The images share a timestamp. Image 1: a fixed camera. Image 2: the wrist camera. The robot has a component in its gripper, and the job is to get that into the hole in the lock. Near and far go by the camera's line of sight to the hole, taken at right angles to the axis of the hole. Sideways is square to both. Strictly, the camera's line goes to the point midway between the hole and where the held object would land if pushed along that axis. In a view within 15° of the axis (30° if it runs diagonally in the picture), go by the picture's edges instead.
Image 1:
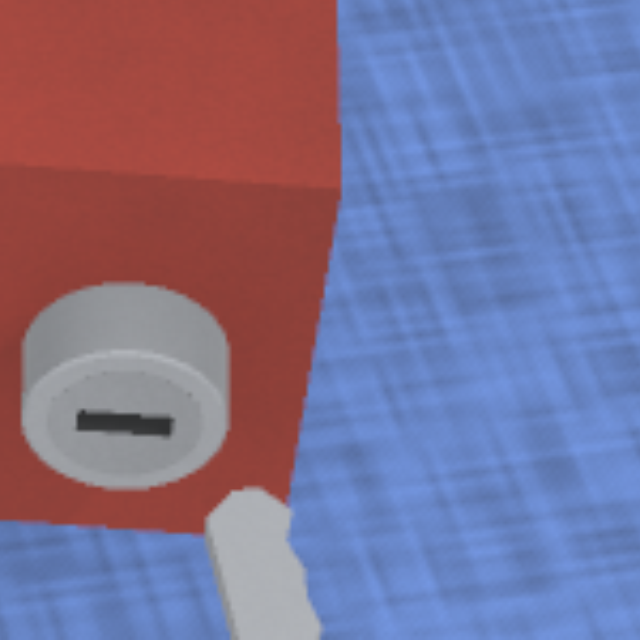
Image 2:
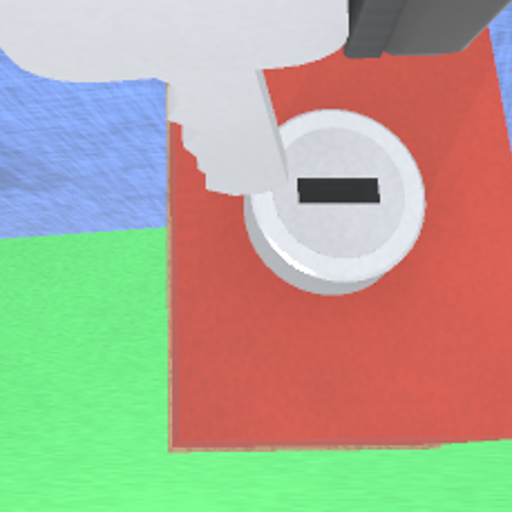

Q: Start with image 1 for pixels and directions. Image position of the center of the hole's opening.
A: [124, 423]

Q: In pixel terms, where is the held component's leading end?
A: [244, 498]

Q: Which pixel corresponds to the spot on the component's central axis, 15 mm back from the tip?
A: [279, 623]

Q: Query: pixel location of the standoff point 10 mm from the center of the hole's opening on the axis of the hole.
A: [124, 503]

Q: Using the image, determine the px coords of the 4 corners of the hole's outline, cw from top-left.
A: [78, 409], [174, 416], [171, 436], [75, 429]

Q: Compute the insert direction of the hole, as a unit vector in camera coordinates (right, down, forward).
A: [0.03, -0.65, 0.76]

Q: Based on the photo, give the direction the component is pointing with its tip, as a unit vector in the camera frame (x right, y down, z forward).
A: [-0.17, -0.66, 0.73]

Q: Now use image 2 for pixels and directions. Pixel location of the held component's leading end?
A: [246, 182]

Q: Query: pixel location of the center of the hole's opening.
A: [338, 190]

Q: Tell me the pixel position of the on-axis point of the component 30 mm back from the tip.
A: [197, 71]

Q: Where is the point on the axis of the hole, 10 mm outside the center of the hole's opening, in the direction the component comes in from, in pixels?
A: [355, 165]

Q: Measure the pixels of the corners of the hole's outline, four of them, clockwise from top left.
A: [296, 178], [377, 178], [380, 203], [298, 203]

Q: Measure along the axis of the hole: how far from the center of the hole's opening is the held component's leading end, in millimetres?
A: 9.6 mm

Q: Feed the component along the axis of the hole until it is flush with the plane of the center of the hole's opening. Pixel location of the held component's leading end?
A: [239, 205]

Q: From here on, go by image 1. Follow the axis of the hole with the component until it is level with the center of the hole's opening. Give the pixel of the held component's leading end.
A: [244, 421]

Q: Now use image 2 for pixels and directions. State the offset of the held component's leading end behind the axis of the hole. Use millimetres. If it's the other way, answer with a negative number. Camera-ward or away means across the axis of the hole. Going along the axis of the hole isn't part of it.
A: -6.9

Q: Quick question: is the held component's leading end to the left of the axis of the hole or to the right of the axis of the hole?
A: left

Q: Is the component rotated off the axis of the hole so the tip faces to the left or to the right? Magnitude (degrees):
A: right, 10°

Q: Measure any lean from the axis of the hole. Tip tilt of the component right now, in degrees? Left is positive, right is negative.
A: -10°
